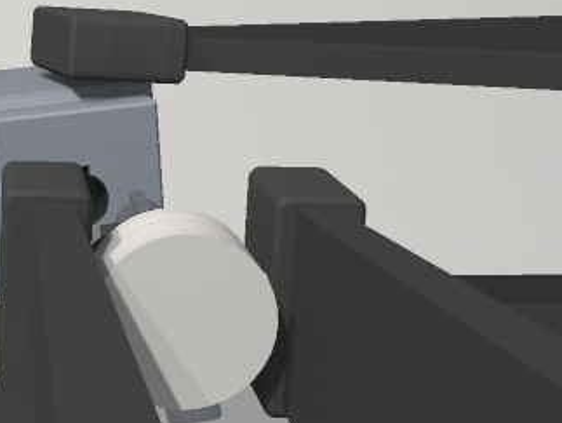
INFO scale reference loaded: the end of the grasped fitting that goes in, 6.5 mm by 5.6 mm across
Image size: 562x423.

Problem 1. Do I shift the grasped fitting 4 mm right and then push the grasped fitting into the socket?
No. That move goes the wrong way. Tilt the grasped fitting's back end 9° right, pivoting on its tip. Turn it 4° clockwise, as seen from its back end. Shift the grasped fitting 4 mm left. Then guide it straight in.
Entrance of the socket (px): (82, 200)
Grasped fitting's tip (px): (140, 223)
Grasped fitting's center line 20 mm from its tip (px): (161, 269)
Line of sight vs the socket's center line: 17°
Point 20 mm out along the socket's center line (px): (124, 237)
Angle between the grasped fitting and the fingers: 0°
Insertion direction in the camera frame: [-0.15, -0.19, 0.97]
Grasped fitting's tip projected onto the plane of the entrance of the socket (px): (113, 201)
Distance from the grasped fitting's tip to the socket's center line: 4 mm
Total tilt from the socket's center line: 9°
